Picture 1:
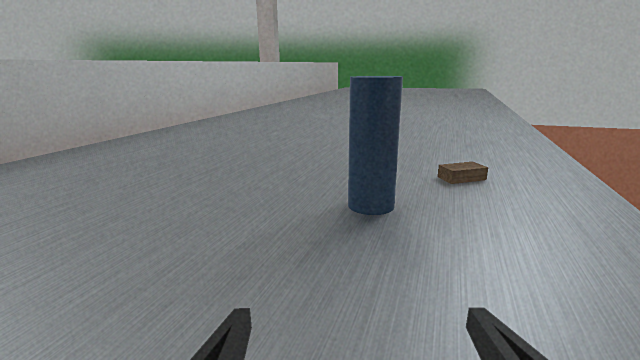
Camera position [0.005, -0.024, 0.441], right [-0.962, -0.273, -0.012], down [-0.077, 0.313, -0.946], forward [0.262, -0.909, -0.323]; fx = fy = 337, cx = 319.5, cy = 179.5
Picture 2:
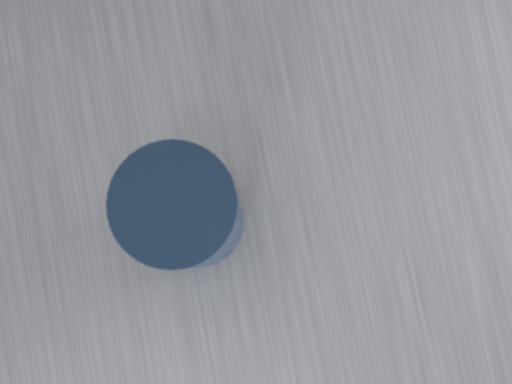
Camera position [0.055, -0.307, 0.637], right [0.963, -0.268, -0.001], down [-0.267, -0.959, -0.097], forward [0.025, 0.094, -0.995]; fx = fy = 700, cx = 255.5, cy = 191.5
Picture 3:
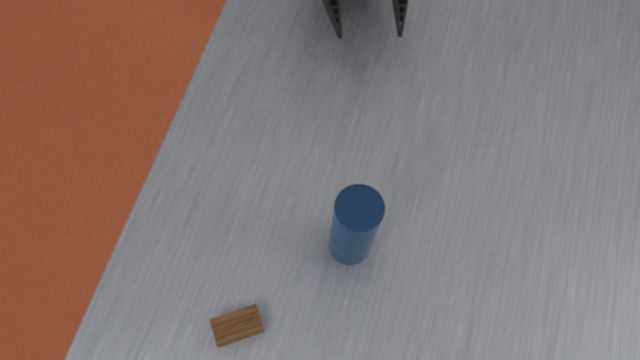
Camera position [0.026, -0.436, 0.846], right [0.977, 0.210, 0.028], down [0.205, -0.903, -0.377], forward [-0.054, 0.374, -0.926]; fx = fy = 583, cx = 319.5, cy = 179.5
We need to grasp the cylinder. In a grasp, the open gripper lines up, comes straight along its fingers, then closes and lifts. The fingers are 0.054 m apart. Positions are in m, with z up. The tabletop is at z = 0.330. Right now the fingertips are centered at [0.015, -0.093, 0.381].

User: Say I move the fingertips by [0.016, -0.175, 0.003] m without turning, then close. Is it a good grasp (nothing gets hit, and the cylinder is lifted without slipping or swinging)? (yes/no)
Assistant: no
